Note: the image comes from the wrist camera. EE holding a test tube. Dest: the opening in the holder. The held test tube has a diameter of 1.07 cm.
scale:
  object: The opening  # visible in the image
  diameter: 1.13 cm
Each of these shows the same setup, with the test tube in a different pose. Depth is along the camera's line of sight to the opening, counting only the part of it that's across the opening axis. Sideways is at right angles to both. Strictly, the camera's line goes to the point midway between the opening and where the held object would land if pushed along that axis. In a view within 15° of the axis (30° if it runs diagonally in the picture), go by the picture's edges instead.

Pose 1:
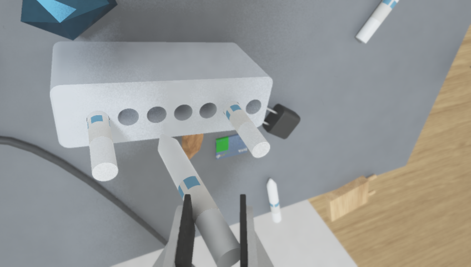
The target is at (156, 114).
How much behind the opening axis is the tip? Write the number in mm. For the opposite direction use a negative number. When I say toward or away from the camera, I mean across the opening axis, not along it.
-2.5
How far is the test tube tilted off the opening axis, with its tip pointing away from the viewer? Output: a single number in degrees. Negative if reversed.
-1
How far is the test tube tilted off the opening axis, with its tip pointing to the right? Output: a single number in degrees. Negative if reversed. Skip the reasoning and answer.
-5
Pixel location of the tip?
(162, 136)

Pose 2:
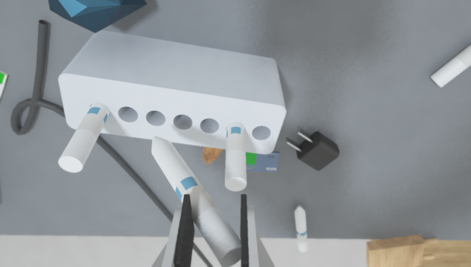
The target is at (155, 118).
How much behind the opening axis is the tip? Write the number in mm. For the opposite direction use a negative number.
-6.5
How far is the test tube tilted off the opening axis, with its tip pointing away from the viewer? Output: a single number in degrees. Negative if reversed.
14
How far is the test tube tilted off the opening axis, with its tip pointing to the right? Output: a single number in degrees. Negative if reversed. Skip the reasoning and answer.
-29
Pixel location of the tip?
(154, 138)

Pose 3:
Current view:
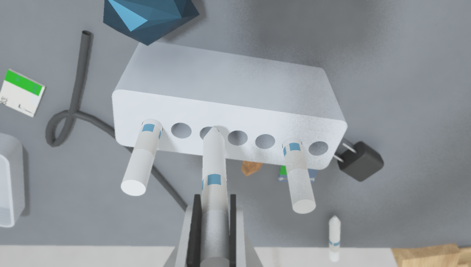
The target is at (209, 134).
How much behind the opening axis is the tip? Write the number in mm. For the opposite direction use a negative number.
-6.4
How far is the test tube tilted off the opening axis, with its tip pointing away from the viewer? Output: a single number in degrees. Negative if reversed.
2
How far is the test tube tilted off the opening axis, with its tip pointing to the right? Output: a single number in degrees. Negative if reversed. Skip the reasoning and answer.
-3
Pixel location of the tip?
(213, 129)

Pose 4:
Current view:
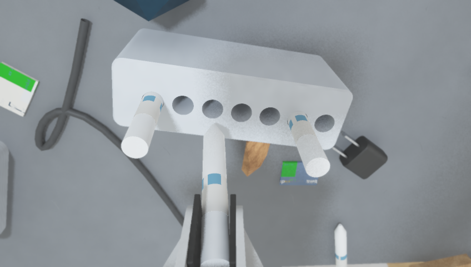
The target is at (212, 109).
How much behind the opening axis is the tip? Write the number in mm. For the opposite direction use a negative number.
7.0
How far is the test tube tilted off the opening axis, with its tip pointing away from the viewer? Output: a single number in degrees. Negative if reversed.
-9
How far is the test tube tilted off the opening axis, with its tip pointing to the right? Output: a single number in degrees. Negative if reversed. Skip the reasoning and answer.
-1
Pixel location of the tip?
(213, 125)

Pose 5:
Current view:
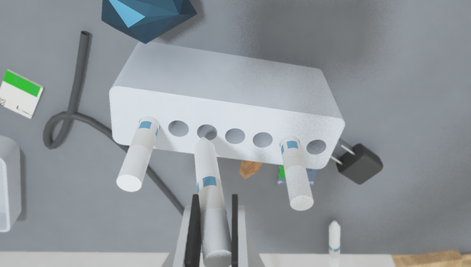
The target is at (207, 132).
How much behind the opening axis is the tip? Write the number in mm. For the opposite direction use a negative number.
1.5
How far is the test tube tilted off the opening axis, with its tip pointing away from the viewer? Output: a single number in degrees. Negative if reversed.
8
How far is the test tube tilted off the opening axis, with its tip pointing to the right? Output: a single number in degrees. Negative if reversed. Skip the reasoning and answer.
-8
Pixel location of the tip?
(203, 139)

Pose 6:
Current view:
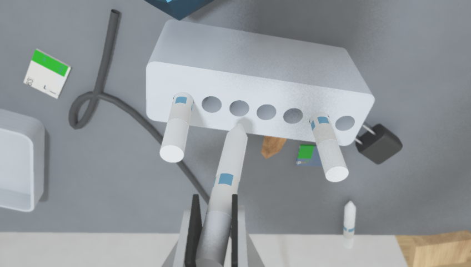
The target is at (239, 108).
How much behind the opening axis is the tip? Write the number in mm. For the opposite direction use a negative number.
0.0
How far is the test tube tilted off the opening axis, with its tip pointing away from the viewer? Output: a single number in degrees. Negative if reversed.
-1
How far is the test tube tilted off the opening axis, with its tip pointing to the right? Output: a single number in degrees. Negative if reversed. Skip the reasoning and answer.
9
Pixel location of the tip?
(239, 125)

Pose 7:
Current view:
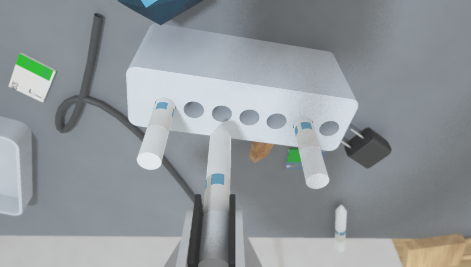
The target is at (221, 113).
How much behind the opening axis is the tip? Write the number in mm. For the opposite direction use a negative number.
0.0
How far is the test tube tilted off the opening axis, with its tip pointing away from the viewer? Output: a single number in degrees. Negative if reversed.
0
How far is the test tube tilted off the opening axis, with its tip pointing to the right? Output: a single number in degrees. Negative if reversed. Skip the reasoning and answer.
0
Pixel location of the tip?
(221, 126)

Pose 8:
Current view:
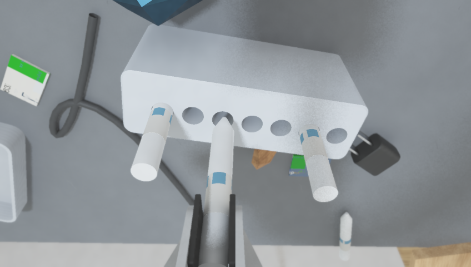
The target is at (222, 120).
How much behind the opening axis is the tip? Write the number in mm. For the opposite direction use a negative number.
-1.5
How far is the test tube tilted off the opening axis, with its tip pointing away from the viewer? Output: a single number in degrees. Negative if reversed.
-6
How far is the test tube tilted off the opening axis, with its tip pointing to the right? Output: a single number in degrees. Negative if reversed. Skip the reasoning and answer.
1
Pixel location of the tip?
(224, 118)
